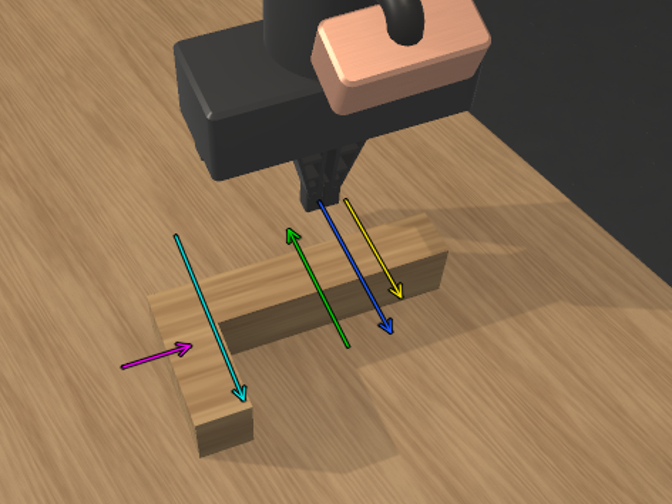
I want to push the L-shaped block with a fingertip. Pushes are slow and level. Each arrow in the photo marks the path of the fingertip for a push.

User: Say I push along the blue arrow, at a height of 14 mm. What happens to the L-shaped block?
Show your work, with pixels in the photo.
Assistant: The push goes from [319, 201] to [390, 332].
In the photo, it goes mostly down.
The center of mass is at [277, 315].
The push's line passes right of the center of mass.
Pushing down, right of the center of mass, turns it clockwise.
Answer: It slides, and turns clockwise by about 35° (seen from above).
